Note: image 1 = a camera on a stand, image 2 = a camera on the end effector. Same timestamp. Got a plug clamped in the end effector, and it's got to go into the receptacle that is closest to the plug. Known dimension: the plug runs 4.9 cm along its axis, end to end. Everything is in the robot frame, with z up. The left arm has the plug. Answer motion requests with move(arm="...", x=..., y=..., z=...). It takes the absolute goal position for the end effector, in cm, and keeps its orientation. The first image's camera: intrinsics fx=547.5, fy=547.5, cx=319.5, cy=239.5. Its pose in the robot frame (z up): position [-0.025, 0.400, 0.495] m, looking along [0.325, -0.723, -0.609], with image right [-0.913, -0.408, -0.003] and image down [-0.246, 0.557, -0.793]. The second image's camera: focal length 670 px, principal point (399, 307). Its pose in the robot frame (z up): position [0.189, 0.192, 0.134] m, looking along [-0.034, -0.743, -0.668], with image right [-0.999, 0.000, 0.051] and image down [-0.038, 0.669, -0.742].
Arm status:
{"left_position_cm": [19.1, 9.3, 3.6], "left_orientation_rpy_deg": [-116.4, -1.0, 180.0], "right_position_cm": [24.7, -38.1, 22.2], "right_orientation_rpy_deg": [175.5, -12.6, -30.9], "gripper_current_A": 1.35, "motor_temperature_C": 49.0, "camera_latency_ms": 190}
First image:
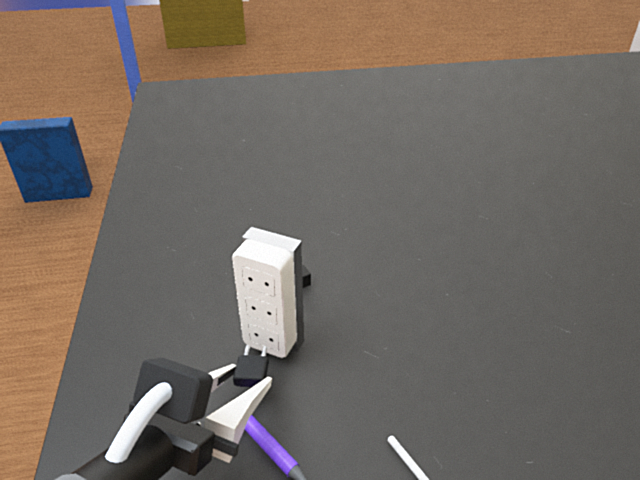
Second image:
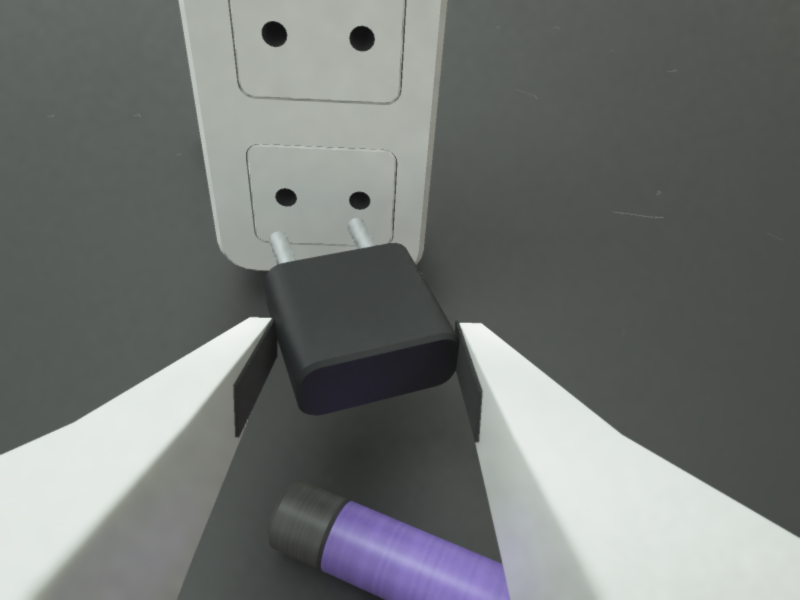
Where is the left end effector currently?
[19.1, 9.3, 3.6]
